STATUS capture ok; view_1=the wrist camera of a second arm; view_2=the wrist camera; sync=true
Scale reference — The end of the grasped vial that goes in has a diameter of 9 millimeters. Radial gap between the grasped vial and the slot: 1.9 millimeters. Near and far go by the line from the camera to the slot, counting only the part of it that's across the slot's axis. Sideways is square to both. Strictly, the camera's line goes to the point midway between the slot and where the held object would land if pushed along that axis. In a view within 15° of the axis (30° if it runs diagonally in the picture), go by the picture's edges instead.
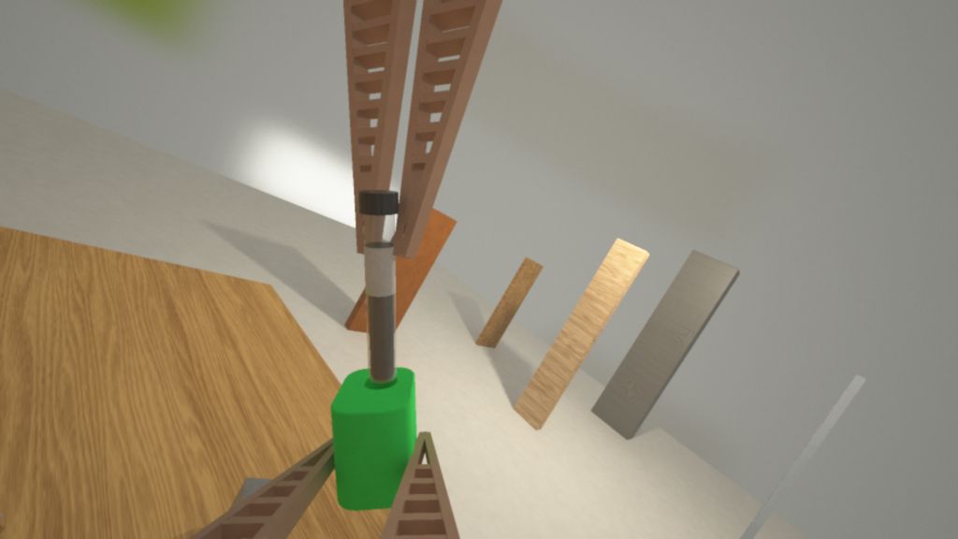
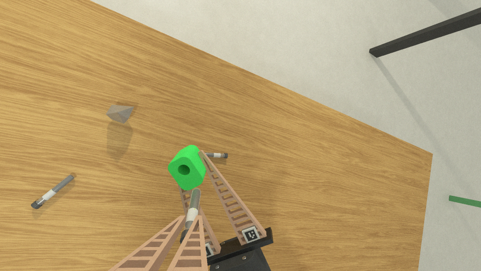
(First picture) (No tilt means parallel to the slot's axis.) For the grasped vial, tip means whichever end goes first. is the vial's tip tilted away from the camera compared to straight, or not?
yes
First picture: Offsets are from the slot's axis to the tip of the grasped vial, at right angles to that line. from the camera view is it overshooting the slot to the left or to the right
to the right
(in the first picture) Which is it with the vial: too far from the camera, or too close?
Too close to the camera, 23 mm.
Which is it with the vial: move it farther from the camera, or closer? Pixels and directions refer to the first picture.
Move it farther from the camera, 23 mm.
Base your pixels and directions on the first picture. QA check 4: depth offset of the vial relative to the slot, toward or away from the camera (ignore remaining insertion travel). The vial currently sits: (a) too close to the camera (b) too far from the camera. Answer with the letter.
a
